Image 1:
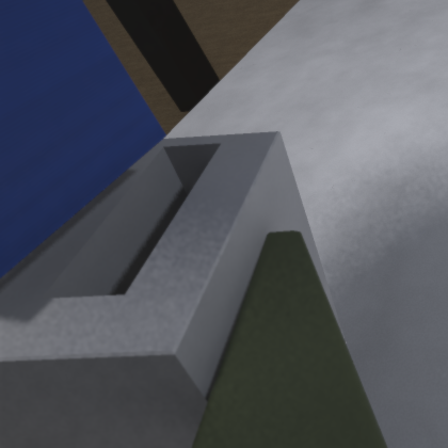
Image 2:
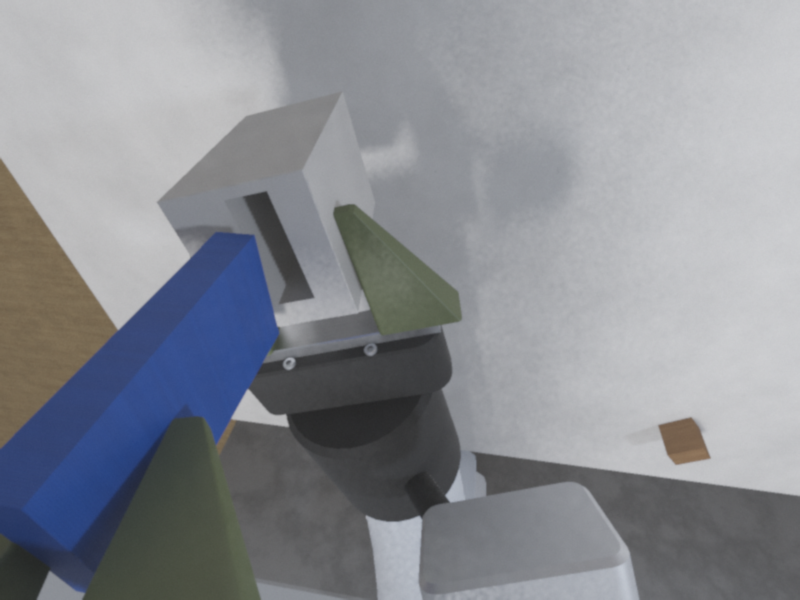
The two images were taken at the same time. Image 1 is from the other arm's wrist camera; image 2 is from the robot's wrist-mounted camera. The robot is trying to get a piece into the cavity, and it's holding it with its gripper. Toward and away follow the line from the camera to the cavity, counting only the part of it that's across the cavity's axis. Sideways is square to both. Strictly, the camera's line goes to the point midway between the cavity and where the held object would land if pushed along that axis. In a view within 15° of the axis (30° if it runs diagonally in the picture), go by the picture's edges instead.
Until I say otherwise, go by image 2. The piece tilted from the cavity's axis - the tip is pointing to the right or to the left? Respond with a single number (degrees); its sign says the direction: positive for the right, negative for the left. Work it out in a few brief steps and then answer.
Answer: Tip at (250, 286)
50 mm back along its center line: (147, 427)
If it were straight, that would be at (180, 429)
The difference has a component of 31.4 px to the left
At about 5.15 px/mm, that's 31.4 / 5.15 = 6.1 mm
Its back end leans asin(6.1 / 50) = 7° that way, so its tip points to the right
So: 7
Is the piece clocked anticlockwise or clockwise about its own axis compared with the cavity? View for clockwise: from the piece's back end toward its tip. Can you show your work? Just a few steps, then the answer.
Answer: Across its tip, its midline runs from (233, 284) to (268, 288)
Matched to the cavity, that would run from (234, 287) to (266, 284)
So it's rolled about 12° clockwise
So: Clockwise
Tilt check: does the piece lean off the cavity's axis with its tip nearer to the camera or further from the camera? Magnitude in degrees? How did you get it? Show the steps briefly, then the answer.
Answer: If it were straight, the piece would be seen about 41° from end-on
It's seen about 46° from end-on
Its back end leans 46 - 41 = 5° further from the camera, so its tip points nearer to the camera
So: Nearer, 5°
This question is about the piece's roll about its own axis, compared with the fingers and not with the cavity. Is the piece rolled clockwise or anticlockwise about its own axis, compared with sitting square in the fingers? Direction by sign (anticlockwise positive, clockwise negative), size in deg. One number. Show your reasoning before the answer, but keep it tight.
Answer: Across its tip, its midline runs from (233, 284) to (268, 288)
Square in the fingers, that would run from (233, 285) to (267, 286)
So it's rolled about 4° clockwise
So: -4
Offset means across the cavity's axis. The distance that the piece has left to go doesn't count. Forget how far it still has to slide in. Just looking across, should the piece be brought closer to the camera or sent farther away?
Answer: closer
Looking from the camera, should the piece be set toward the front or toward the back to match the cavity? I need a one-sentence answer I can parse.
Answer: It should be set toward the front.
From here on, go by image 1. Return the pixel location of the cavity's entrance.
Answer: (147, 206)
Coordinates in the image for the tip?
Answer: (66, 201)
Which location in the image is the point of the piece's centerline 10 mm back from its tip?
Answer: (25, 152)
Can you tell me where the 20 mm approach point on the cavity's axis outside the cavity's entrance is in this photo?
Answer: (94, 113)
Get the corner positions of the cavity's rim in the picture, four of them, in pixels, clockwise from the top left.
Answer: (163, 146), (221, 143), (124, 294), (41, 298)
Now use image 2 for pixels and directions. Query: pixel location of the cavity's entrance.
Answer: (273, 253)
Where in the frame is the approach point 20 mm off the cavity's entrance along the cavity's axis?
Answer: (254, 293)
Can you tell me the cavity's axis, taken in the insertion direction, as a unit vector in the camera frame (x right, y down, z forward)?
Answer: [0.02, -0.62, 0.78]
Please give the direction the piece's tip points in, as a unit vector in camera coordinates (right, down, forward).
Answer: [0.17, -0.62, 0.77]
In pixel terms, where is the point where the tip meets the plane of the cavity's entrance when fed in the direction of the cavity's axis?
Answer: (257, 272)
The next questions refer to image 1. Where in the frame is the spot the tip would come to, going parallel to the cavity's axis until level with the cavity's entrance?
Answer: (87, 232)
